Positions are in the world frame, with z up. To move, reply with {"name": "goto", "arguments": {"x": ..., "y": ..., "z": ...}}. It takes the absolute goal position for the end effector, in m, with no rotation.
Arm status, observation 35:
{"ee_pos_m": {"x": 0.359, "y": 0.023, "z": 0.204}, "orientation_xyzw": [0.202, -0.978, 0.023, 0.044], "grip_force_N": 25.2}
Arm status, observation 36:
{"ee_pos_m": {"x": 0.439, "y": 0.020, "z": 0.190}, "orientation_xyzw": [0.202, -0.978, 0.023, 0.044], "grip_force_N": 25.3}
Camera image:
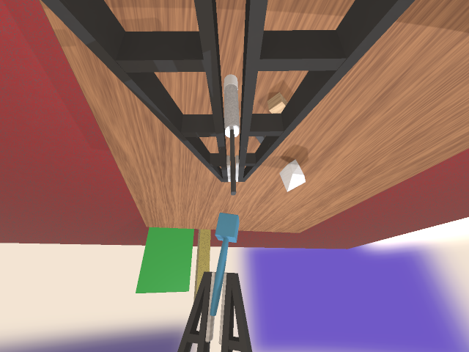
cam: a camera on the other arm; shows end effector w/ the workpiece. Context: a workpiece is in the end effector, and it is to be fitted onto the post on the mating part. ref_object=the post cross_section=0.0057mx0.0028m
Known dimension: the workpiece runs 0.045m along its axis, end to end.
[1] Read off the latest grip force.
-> 25.3 N
